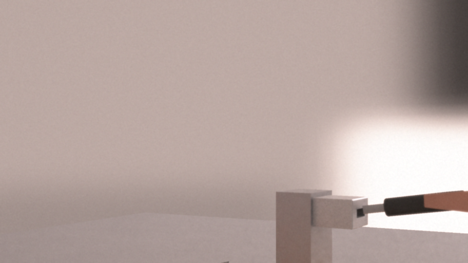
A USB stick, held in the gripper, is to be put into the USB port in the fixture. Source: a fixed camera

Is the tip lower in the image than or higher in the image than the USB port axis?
higher

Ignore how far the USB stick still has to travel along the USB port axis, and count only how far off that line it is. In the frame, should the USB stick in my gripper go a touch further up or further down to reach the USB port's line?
down

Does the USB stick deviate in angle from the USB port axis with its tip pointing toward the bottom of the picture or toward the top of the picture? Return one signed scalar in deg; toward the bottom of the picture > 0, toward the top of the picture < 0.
9

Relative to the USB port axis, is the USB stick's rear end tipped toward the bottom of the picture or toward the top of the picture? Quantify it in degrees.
up, 9 degrees

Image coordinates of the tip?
[366, 209]

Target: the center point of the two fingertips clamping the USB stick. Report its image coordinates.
[430, 199]

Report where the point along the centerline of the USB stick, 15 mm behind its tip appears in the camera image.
[393, 206]

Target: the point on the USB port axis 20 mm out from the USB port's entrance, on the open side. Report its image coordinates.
[397, 215]

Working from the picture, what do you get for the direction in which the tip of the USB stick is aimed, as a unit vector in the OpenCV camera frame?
[-0.83, 0.16, 0.54]

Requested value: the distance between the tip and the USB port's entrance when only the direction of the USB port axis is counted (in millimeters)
3.1 mm

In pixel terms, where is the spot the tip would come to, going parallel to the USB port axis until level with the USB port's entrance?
[361, 209]
